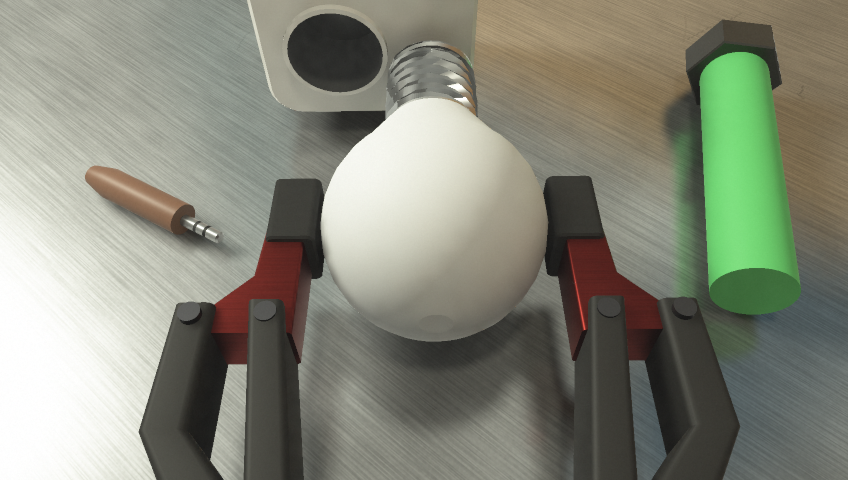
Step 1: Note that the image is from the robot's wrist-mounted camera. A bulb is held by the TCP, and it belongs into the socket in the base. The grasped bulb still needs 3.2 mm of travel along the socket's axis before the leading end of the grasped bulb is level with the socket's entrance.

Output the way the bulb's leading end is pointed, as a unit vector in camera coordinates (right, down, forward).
[-0.01, -0.79, 0.62]

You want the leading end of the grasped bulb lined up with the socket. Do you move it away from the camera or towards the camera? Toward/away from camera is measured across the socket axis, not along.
towards

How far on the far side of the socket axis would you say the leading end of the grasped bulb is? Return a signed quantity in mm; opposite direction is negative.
+3

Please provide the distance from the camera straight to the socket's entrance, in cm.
19.7 cm

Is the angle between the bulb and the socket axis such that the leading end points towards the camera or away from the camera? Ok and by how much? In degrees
away, 1.2°

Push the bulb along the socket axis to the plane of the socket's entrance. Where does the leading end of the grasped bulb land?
(430, 68)

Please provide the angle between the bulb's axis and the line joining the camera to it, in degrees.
37.5°

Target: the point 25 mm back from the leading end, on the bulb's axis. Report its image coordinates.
(432, 133)

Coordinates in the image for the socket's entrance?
(335, 55)

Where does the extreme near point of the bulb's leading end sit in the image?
(434, 41)

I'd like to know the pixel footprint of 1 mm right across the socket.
3.5

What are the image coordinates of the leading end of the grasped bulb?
(430, 75)
